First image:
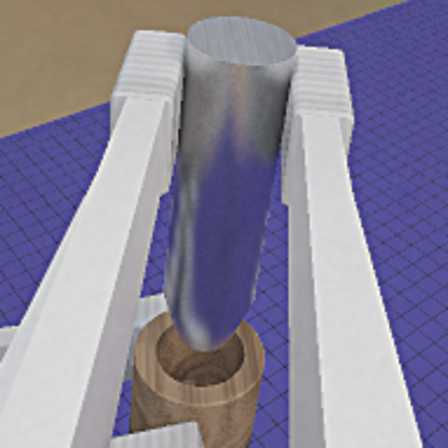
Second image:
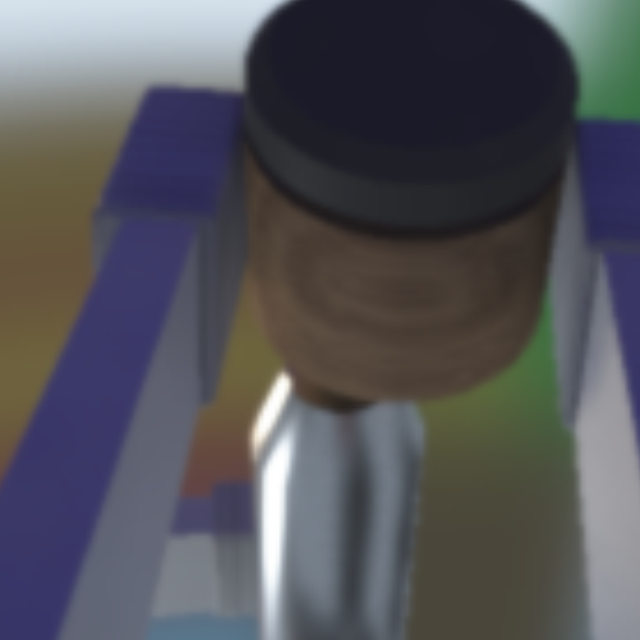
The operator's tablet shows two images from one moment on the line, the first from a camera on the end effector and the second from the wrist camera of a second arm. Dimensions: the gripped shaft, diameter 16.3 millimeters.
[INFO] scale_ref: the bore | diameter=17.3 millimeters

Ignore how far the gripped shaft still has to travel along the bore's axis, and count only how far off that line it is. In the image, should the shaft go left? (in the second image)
No
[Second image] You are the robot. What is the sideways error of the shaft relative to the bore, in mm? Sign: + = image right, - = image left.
-4.6 mm
